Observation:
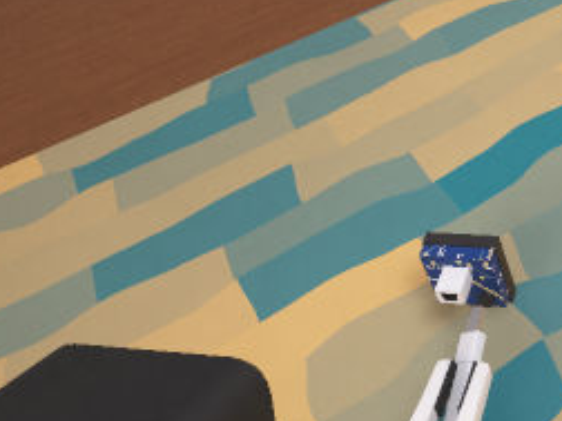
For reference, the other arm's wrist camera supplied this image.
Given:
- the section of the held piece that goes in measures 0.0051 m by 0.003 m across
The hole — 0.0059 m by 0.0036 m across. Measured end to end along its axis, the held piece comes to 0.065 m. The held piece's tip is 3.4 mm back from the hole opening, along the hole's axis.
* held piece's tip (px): [479, 308]
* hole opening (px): [449, 297]
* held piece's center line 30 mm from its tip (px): [457, 402]
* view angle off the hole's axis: 60°
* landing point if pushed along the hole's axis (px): [482, 300]
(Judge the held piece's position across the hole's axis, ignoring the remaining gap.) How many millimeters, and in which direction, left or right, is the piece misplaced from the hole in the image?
11.2 mm, right
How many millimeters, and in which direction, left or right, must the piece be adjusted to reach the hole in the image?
11.2 mm, left
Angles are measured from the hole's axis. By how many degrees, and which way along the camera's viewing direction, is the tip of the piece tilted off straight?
10° toward the camera
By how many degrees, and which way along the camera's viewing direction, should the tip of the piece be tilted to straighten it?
10° away from the camera
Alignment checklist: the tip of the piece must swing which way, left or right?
right
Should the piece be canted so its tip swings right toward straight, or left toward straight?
Right
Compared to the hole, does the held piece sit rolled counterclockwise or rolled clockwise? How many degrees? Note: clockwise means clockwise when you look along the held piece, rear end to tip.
Can't tell exactly from this view: probably between 5° counterclockwise and 71° counterclockwise. I'd look again from closer, or from another side.
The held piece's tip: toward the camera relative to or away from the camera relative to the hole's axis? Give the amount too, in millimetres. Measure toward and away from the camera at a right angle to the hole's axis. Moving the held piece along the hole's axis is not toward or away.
toward, 4.5 mm
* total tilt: 11°
